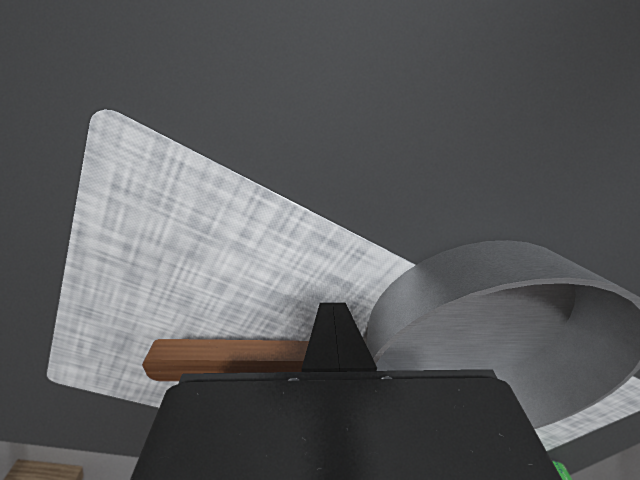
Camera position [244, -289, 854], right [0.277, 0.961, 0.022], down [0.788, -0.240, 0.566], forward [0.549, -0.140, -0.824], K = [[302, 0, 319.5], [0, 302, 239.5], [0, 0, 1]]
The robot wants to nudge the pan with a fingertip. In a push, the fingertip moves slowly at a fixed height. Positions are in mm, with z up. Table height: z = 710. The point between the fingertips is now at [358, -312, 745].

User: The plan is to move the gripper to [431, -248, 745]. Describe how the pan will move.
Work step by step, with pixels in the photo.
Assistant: The push goes from [332, 304] to [463, 362].
In the photo, it goes mostly right.
The center of mass is at [464, 339]. Projected to the push's height, it's at [477, 366].
The push's line passes through the center of mass.
Pushing right, through the center of mass, slides it with almost no turn.
Answer: It slides along with almost no turn.

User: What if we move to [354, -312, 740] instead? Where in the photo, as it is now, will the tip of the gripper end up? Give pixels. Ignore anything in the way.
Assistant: [329, 291]

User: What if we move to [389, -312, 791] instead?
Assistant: [355, 428]

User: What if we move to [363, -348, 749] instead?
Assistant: [270, 331]

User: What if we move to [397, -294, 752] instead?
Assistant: [381, 354]

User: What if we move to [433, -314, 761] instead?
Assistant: [362, 407]
